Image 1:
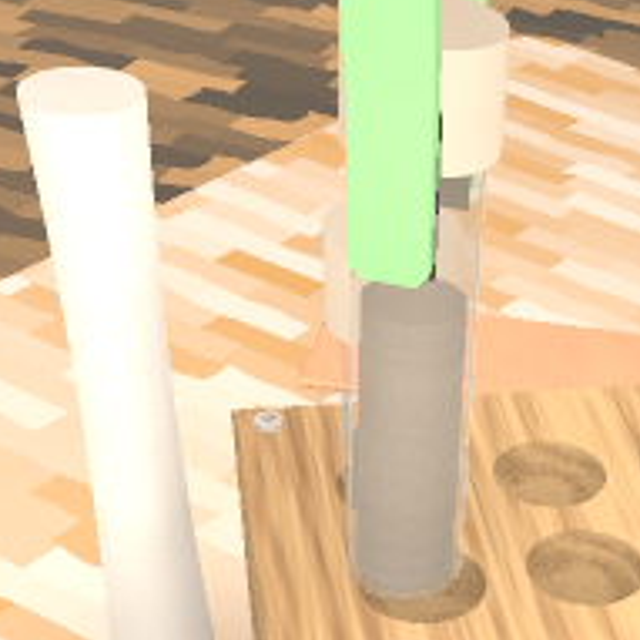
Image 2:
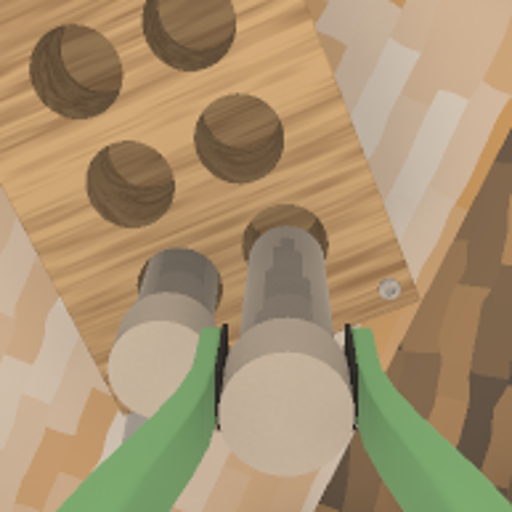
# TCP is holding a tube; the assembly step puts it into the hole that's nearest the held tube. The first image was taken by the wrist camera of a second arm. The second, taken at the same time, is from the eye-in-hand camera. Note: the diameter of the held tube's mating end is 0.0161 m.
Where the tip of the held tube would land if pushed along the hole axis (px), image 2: (286, 258)
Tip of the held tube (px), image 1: (404, 570)
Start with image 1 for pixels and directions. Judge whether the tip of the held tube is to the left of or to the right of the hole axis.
Left
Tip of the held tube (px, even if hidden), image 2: (286, 261)
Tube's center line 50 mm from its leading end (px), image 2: (286, 343)
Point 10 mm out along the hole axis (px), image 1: (423, 528)
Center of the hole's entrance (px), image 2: (285, 246)
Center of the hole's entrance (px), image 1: (423, 582)
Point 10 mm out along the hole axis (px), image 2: (286, 260)
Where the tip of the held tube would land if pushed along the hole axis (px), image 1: (404, 580)
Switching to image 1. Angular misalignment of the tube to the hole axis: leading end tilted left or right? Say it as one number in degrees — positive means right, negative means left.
-2
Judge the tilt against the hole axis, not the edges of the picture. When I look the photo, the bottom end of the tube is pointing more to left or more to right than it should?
left
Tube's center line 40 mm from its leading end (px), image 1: (413, 327)
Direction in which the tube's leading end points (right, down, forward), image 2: [0.00, -0.36, 0.93]
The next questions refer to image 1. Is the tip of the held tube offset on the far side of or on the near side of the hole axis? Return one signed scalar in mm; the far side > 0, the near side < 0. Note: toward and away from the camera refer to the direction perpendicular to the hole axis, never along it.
0.4
